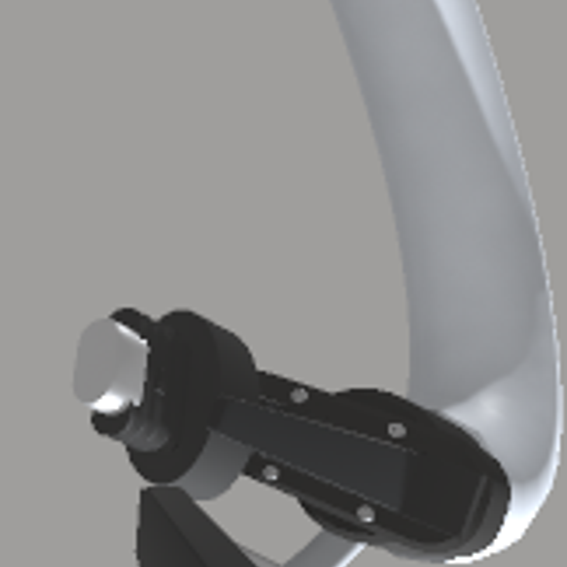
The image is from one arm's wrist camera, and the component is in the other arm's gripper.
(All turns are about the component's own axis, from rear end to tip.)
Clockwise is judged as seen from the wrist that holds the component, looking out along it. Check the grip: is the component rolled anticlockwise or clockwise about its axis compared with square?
clockwise
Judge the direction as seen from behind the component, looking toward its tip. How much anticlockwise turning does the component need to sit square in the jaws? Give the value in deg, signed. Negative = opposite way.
18
